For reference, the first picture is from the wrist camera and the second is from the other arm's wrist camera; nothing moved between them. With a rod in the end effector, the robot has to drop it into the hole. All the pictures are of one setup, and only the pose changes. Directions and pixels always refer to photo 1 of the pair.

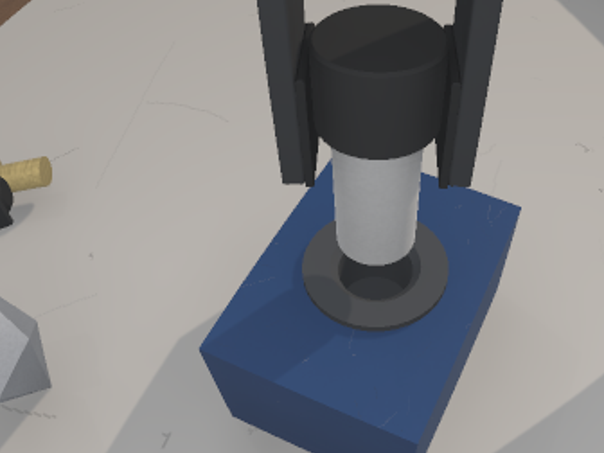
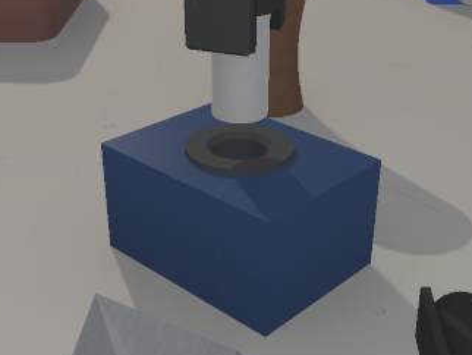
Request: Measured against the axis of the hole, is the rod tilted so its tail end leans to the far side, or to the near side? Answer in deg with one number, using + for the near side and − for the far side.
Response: 0

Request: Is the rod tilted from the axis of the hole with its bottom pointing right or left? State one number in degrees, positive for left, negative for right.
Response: 0

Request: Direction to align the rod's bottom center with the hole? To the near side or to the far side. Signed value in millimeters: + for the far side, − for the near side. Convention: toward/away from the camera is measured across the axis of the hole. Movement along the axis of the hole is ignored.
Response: 0.0

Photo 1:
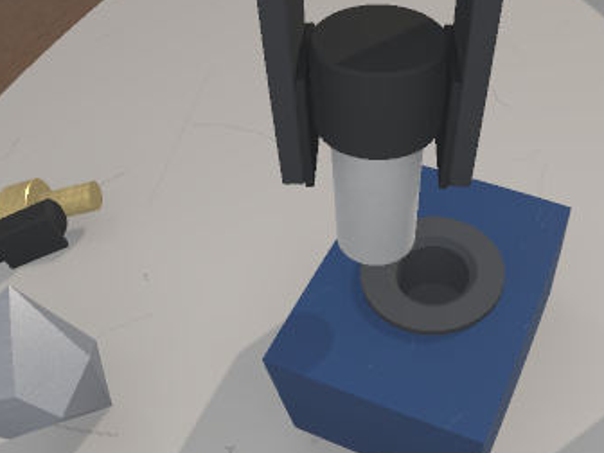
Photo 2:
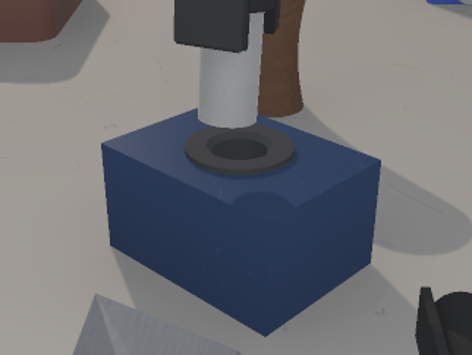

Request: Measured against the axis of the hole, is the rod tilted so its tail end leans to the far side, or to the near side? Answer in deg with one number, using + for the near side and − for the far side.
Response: 2

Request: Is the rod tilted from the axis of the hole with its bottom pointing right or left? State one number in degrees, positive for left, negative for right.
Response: 5

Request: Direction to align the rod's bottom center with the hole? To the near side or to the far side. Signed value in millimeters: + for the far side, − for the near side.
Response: 0.0
